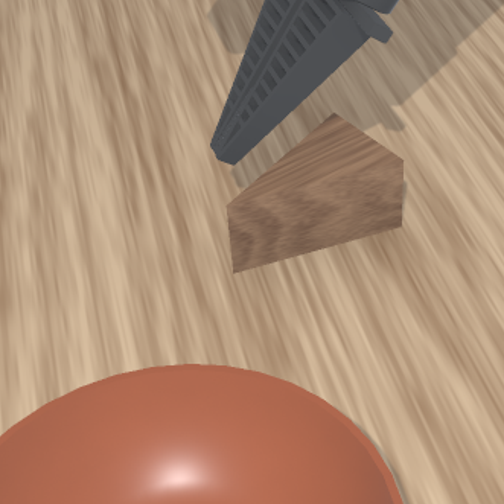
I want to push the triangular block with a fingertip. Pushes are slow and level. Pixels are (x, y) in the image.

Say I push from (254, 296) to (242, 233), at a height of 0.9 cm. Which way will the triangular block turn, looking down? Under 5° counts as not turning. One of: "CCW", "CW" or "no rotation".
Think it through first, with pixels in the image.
In the image, it goes mostly up.
The center of mass is at (324, 191). Projected to the push's height, it's at (324, 211).
The push's line passes left of the center of mass.
Pushing up, left of the center of mass, turns it clockwise.
Answer: CW
